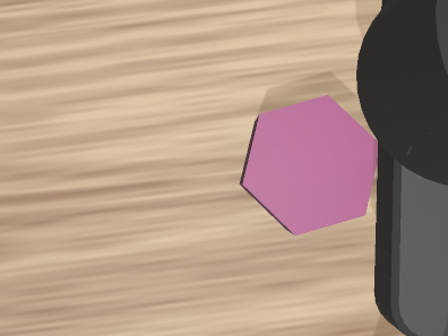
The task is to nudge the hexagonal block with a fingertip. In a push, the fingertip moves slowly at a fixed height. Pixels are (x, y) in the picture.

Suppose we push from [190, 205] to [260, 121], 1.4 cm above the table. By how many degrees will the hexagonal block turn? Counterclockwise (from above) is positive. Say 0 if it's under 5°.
-26
